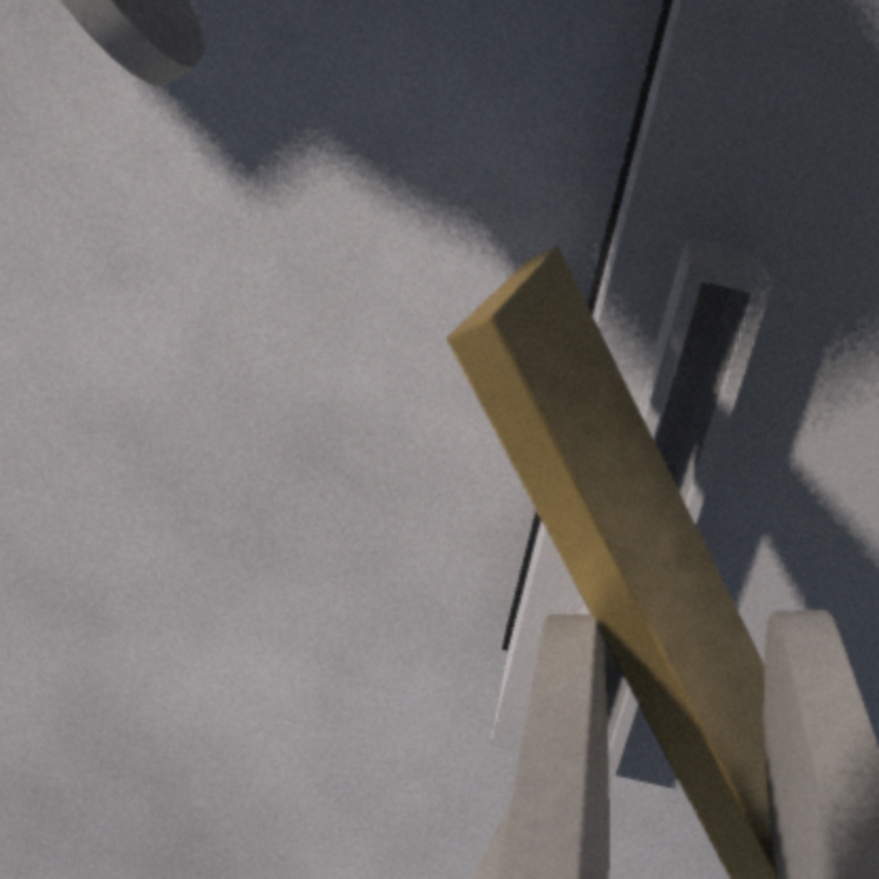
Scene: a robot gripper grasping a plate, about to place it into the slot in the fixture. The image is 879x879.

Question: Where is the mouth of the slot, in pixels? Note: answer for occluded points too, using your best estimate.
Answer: [646, 554]
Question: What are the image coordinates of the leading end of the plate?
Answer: [683, 536]
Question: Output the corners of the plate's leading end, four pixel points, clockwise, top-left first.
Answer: [527, 260], [558, 244], [823, 784], [794, 794]
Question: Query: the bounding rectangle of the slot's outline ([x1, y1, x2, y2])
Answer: [560, 282, 751, 774]
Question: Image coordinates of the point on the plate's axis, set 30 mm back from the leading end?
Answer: [683, 682]
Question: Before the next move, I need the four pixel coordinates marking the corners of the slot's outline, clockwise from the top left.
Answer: [702, 282], [751, 294], [600, 774], [560, 765]
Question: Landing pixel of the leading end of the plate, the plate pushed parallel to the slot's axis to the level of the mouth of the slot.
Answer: [680, 481]
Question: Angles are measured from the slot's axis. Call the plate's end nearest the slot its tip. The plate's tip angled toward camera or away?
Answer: away
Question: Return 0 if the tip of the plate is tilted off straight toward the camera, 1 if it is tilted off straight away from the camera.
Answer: 1
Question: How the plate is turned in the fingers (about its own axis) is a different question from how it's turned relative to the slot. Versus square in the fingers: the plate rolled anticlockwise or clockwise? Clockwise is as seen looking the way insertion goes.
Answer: Anticlockwise
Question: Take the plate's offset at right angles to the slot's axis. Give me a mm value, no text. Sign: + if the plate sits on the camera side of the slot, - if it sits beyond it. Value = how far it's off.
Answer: 9
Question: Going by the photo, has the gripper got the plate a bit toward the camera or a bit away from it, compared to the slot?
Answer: A bit toward the camera, 9 mm.
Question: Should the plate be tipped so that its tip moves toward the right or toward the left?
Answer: Its tip should move toward the left.
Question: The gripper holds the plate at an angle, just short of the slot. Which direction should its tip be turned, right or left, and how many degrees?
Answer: Left, 2 degrees
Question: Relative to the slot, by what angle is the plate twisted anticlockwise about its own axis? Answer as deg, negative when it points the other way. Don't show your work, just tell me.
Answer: 40
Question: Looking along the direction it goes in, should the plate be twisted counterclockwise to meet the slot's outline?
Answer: No.
